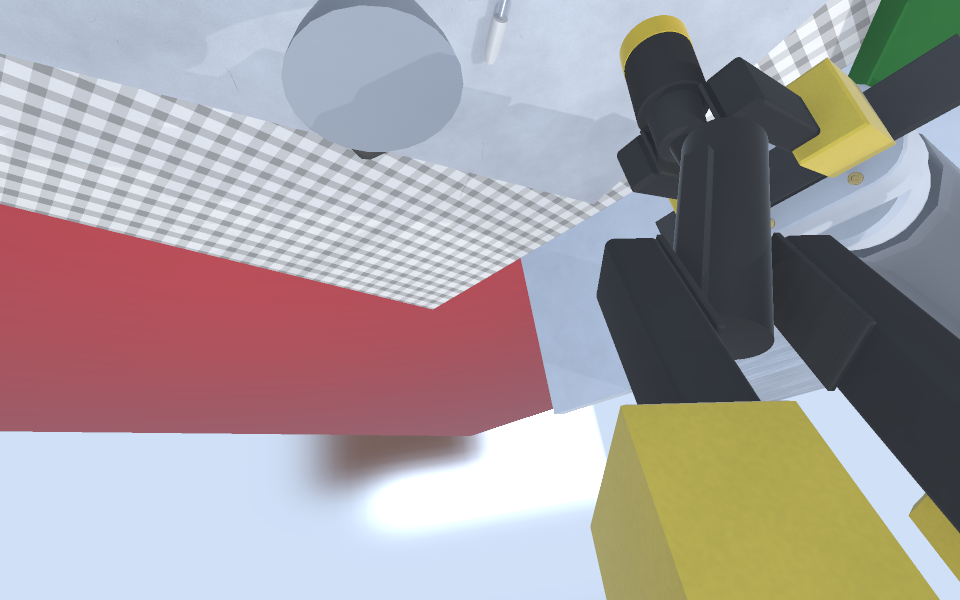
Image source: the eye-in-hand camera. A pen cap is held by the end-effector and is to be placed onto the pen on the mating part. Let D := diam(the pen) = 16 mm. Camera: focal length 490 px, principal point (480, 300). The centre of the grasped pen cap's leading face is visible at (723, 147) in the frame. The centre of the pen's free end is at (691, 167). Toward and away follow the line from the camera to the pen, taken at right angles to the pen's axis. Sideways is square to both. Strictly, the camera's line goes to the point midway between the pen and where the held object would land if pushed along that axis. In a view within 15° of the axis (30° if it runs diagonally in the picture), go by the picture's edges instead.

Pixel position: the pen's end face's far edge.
(693, 172)

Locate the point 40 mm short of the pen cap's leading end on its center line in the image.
(719, 281)

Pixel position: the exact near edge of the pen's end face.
(689, 162)

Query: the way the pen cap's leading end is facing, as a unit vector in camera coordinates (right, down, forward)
[0.25, -0.85, 0.46]

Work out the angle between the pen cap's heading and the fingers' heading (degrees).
30°

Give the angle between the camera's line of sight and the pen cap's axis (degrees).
43°

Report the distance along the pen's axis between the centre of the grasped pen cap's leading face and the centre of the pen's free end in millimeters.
7.1 mm

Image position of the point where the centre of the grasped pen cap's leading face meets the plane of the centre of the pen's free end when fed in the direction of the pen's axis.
(715, 127)

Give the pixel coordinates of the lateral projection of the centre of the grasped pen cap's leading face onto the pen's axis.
(697, 186)

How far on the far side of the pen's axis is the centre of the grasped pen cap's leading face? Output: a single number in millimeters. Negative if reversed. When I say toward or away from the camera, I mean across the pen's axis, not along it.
-11.4

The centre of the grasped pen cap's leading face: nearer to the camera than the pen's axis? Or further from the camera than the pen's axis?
nearer

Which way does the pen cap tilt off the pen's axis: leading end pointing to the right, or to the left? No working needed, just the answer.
right

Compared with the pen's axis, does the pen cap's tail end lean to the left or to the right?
left

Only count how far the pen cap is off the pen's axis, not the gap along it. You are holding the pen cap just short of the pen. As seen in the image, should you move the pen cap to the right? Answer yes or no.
No

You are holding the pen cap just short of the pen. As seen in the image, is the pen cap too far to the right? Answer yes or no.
Yes
